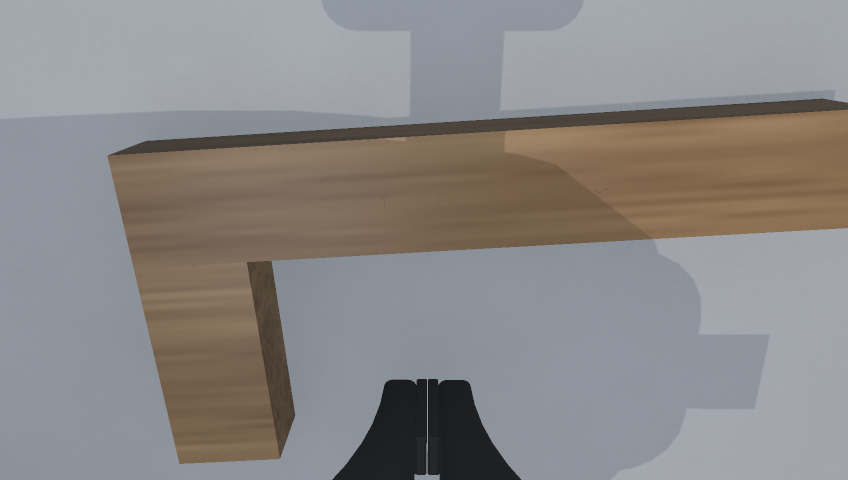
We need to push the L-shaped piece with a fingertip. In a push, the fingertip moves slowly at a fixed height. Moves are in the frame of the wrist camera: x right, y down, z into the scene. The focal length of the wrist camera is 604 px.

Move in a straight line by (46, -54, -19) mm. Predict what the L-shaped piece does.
It slides, and turns counterclockwise by about 15° (seen from above).

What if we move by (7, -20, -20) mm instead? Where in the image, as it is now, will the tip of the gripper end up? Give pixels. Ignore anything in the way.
(468, 313)
